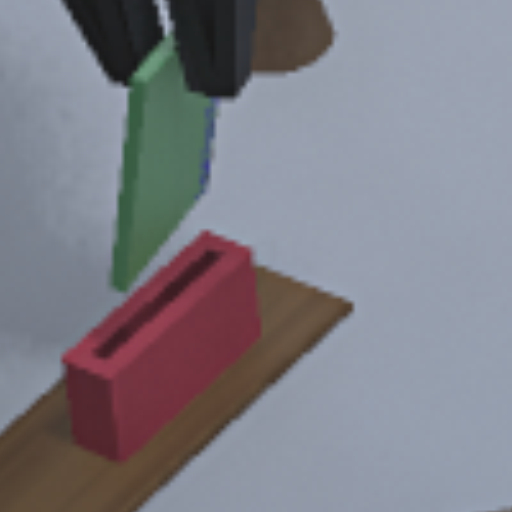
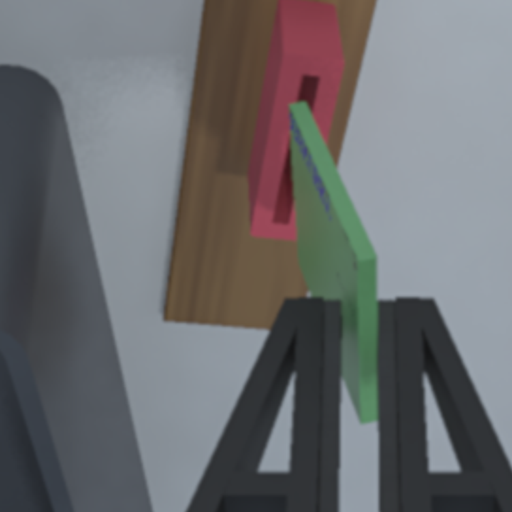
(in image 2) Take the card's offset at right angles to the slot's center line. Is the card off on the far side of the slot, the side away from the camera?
No
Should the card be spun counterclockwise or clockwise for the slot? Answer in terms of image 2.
Clockwise
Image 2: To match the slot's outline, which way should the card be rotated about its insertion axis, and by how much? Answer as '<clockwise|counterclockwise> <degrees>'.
clockwise 12
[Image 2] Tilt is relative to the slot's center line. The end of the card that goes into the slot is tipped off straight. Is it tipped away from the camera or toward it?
away
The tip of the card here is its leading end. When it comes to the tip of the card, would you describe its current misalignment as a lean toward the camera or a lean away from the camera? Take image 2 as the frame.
Away
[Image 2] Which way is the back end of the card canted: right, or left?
It's canted right.
